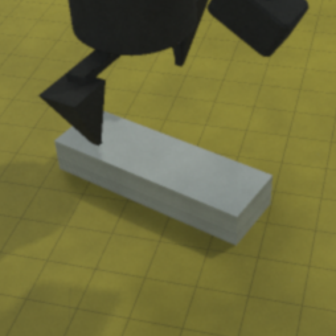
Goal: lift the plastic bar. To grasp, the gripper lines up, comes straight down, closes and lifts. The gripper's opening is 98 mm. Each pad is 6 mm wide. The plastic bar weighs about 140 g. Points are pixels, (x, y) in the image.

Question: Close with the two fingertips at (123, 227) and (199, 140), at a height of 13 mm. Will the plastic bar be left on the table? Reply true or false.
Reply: false
